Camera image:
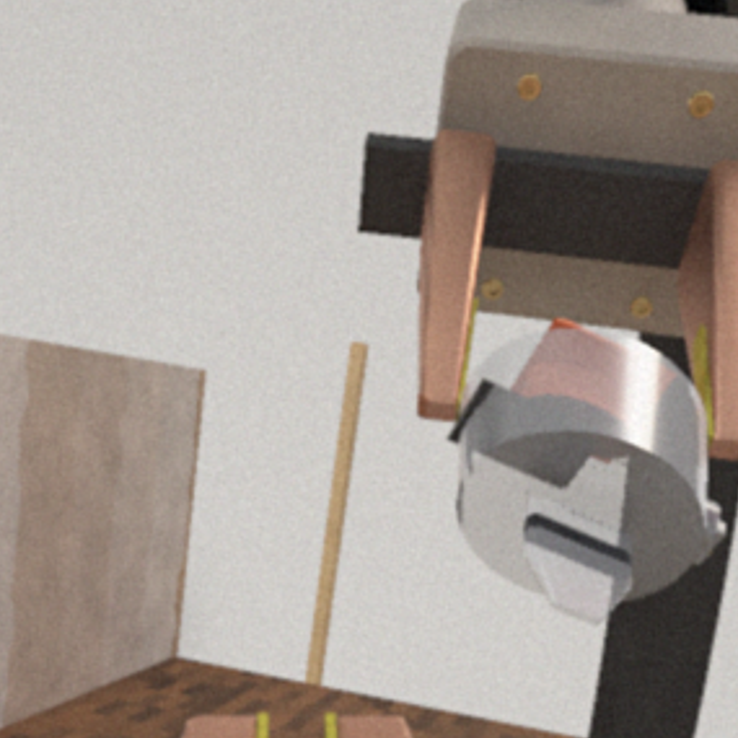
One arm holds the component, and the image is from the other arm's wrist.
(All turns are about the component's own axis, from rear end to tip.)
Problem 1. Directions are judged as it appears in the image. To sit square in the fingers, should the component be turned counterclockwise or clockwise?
counterclockwise

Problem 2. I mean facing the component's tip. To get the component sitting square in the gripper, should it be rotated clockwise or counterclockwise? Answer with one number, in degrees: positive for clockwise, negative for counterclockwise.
-19
